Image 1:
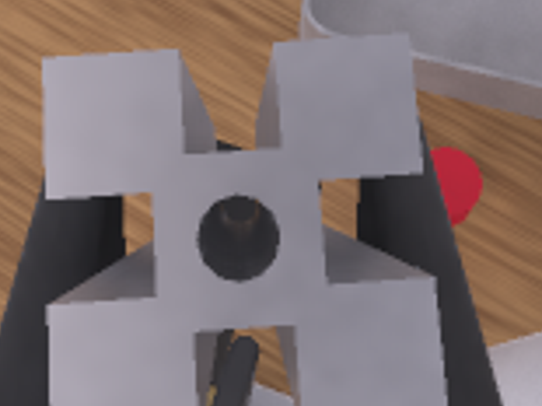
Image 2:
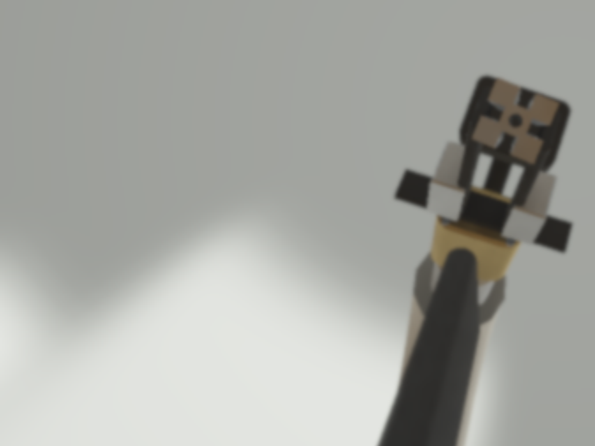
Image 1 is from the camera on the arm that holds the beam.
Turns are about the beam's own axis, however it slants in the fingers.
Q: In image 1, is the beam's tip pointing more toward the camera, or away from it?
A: away
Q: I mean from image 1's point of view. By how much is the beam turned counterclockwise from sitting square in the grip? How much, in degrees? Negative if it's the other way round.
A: 4
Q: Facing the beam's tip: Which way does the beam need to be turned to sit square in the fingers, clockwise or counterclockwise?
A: counterclockwise
